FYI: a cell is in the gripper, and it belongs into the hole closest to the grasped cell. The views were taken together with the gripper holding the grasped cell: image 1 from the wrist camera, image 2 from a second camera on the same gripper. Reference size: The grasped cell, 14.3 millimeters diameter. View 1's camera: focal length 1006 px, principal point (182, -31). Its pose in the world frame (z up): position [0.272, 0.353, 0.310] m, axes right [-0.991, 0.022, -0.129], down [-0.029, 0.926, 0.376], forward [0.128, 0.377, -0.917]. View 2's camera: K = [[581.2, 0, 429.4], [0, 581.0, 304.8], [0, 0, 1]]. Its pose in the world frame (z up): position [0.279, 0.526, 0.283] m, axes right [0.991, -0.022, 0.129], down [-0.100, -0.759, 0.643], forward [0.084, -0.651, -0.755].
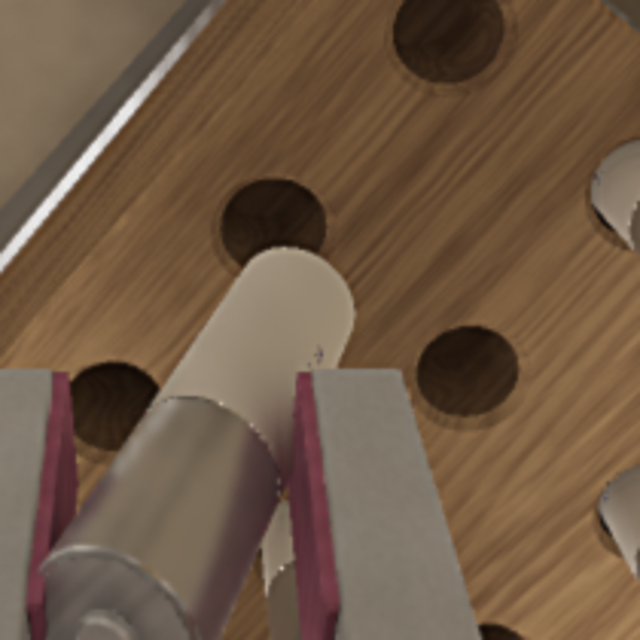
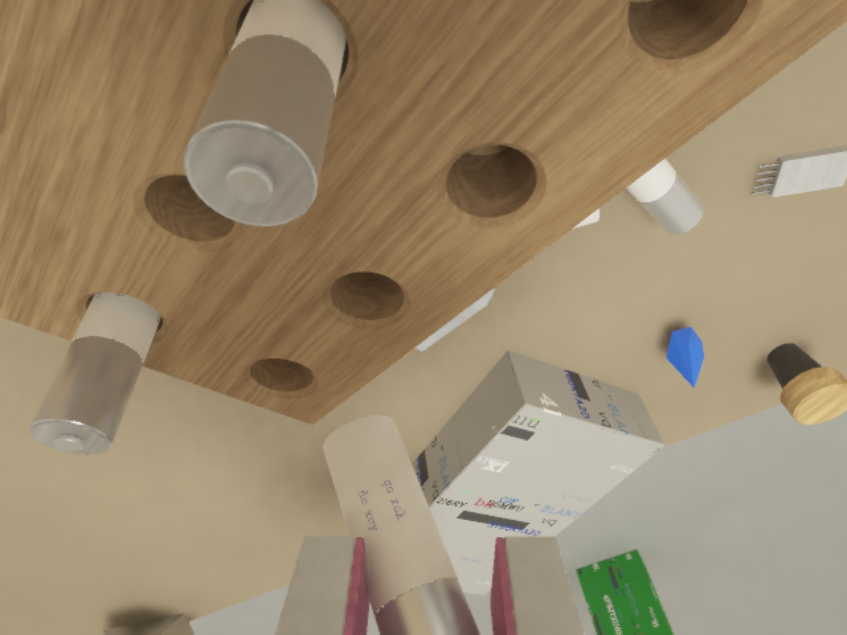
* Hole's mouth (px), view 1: (274, 232)
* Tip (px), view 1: (295, 302)
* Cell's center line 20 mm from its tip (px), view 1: (242, 400)
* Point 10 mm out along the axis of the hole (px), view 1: (280, 266)
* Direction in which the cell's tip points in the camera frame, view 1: [0.37, -0.19, 0.91]
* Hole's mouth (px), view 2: (366, 302)
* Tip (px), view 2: (359, 435)
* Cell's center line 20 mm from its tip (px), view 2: (394, 535)
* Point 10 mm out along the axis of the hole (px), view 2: (363, 339)
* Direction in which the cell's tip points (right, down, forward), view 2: [-0.37, -0.72, 0.59]
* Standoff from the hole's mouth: 2.8 cm
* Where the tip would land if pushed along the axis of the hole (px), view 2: (369, 318)
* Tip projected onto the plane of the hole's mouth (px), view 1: (274, 196)
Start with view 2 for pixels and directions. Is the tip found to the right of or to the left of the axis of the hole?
Right
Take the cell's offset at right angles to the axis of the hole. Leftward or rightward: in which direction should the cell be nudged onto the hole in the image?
Leftward
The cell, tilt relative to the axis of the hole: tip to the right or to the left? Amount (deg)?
Left, 22°
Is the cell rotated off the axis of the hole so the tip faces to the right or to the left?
Left
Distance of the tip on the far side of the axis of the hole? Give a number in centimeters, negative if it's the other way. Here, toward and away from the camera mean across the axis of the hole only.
0.6
